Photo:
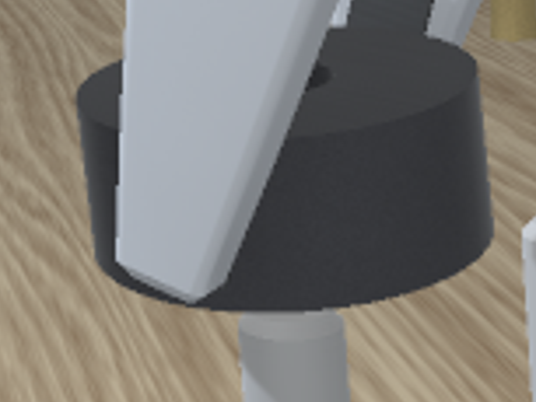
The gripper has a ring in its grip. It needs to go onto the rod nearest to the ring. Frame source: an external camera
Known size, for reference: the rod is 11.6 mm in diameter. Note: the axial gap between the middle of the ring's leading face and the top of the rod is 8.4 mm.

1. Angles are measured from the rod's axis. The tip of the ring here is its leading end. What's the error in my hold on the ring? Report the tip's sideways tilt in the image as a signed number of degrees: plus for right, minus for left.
2°
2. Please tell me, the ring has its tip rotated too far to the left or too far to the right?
Too far to the right.
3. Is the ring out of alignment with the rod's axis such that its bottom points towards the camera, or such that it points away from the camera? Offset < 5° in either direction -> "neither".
neither
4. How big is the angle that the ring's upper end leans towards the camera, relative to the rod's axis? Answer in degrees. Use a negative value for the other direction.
3
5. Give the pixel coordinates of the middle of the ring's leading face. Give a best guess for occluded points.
[290, 237]
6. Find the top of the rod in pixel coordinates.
[289, 309]
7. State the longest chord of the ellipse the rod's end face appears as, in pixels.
79 px
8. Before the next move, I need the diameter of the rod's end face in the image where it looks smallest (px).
26 px
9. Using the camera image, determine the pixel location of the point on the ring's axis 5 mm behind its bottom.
[285, 193]
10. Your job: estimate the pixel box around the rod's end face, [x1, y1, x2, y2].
[250, 296, 329, 322]
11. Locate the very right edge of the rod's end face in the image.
[329, 308]
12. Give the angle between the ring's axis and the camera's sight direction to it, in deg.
70°
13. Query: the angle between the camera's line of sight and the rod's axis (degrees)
71°
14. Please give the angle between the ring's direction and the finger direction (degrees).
18°
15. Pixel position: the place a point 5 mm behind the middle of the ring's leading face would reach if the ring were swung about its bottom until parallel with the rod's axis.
[286, 192]
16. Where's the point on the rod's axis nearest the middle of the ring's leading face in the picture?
[284, 234]
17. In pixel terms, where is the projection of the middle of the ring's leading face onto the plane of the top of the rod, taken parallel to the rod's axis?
[295, 312]
